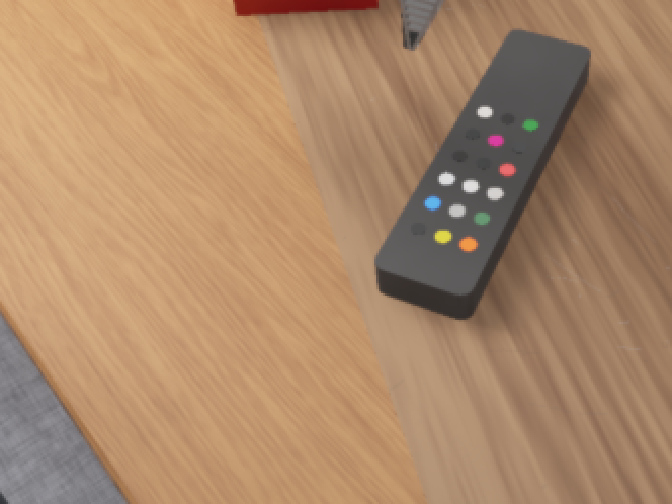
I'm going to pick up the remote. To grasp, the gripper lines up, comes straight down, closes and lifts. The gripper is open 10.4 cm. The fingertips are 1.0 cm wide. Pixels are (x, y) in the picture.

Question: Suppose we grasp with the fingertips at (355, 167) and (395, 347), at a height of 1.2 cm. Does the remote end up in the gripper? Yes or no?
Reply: No
